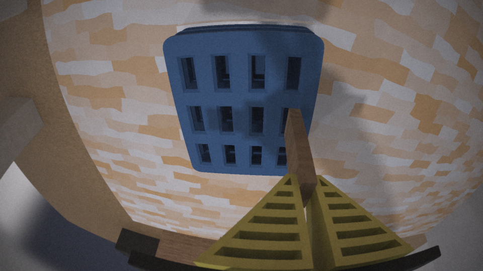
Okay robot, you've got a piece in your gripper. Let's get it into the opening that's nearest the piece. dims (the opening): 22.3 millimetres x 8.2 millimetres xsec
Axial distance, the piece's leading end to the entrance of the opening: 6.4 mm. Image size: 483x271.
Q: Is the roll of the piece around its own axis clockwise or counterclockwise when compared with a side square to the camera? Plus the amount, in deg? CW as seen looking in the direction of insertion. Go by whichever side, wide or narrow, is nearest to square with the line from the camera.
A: Clockwise, 18°
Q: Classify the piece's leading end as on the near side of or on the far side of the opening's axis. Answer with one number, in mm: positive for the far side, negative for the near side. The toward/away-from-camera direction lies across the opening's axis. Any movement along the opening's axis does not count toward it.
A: -5.1
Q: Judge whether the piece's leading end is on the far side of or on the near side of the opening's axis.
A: Near side
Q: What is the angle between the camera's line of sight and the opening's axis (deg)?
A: 37°
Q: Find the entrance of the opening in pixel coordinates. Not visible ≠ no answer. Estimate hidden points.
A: (288, 122)
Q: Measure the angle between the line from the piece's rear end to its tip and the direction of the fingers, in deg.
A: 0°
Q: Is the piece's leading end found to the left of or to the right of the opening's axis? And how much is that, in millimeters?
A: Right, 2.3 mm
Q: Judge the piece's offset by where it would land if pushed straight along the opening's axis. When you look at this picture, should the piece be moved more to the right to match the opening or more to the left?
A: left
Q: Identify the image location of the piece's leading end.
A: (291, 122)
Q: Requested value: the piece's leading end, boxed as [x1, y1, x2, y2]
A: [284, 107, 300, 134]
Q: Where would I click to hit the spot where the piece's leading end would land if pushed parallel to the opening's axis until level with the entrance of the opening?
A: (290, 116)
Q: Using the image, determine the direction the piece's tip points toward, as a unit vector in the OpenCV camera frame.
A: [0.09, -0.64, 0.76]
